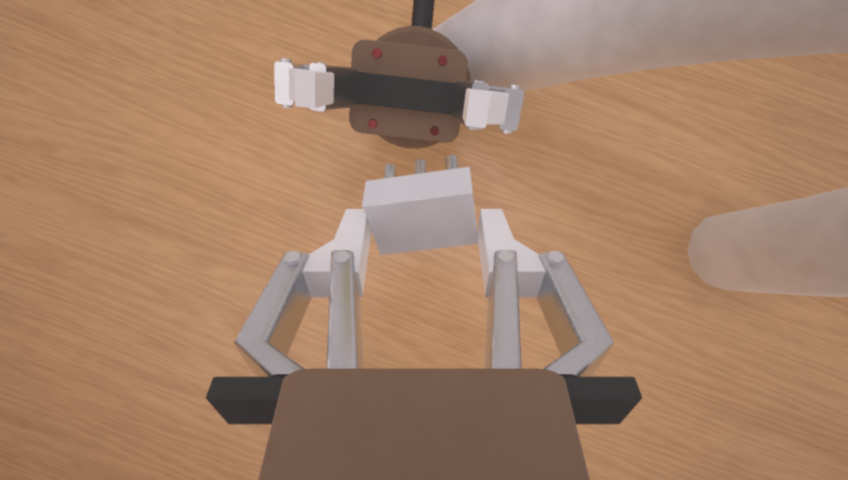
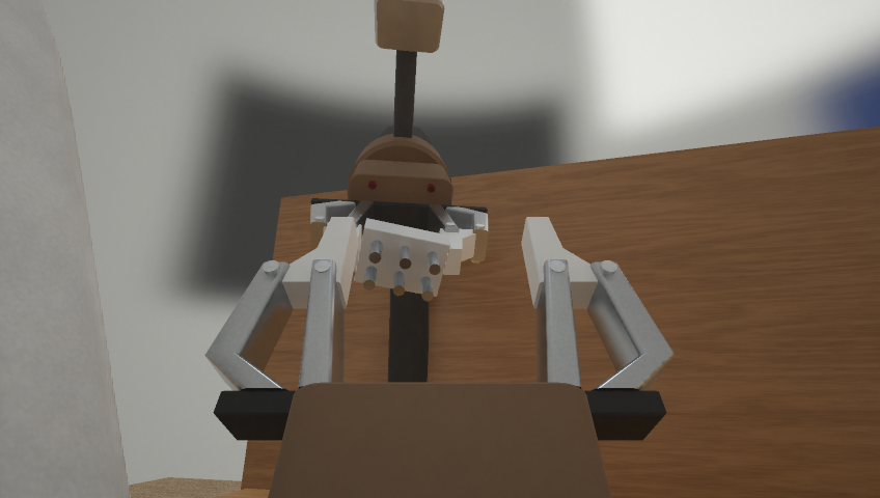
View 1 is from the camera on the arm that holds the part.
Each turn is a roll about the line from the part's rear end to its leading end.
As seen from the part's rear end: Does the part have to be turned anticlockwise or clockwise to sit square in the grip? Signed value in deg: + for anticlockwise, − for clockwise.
-10
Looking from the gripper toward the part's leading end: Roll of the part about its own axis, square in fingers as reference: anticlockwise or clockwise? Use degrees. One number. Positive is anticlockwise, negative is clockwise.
10
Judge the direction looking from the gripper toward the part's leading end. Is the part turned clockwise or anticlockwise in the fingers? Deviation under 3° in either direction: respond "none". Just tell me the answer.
anticlockwise
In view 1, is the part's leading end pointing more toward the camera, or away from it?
away
